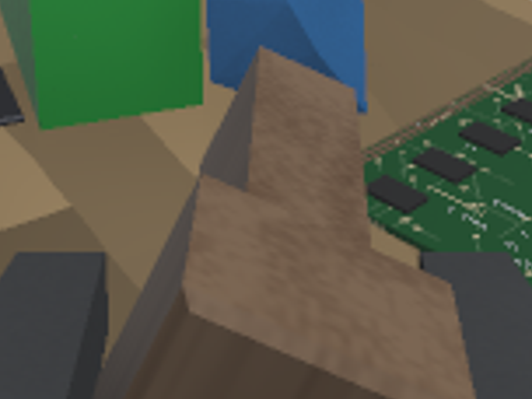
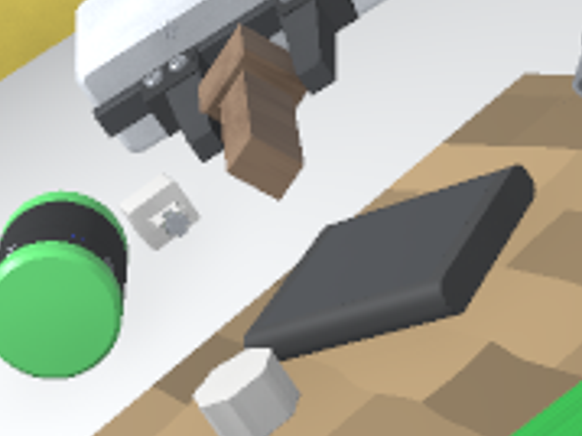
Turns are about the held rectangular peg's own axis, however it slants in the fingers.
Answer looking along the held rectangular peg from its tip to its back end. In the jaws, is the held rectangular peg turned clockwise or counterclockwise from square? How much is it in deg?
25° counterclockwise

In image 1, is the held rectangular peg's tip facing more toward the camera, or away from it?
Away

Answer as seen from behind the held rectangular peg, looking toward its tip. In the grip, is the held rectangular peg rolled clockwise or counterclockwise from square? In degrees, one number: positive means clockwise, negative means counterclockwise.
25

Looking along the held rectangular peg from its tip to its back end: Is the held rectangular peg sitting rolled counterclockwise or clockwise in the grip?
Counterclockwise

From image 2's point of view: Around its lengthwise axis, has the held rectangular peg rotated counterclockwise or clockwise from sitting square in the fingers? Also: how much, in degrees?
25° counterclockwise
